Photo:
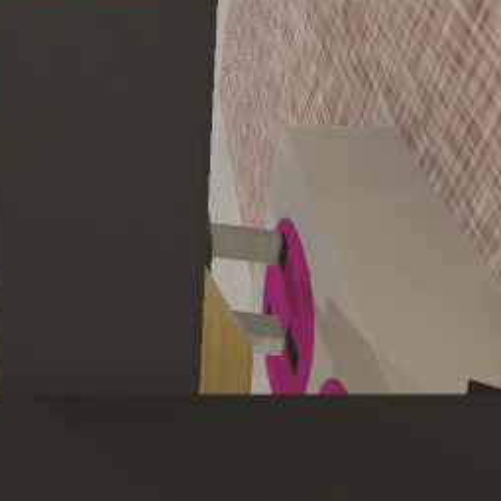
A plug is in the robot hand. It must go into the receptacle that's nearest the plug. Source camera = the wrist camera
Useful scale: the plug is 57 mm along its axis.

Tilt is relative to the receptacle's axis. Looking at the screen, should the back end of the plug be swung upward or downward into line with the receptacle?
downward
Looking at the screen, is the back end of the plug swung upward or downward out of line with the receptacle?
upward
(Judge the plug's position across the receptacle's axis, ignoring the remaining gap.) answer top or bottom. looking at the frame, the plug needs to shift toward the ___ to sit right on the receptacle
bottom
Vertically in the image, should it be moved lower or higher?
Lower
